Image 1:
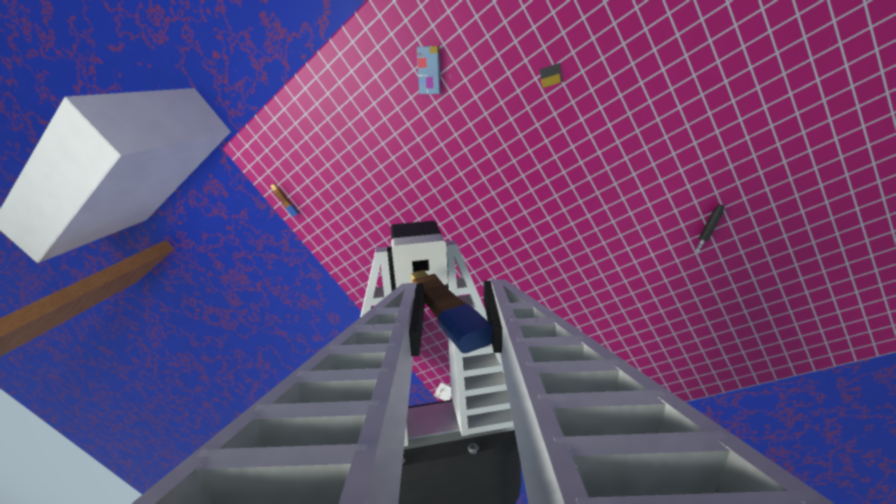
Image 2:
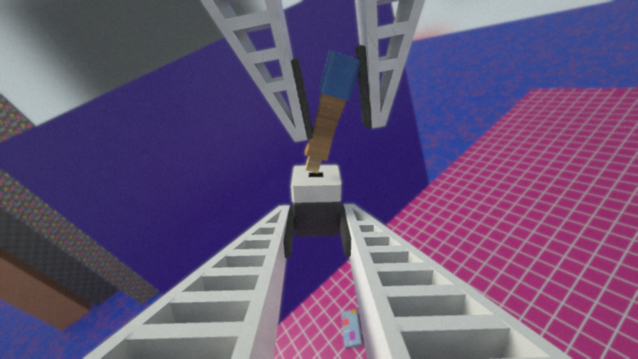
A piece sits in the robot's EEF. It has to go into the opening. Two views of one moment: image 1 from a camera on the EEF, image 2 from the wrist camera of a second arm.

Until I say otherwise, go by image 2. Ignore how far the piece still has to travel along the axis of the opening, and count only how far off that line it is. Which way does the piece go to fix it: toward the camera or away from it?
Away from the camera, 2.3 mm.
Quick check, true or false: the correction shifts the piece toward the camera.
False
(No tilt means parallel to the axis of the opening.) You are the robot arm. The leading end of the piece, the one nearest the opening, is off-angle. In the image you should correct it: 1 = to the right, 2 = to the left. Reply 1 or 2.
1
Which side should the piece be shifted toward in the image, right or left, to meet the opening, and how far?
Right, 1.8 mm
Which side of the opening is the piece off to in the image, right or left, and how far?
Left, 1.8 mm
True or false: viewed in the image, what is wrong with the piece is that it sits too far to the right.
False
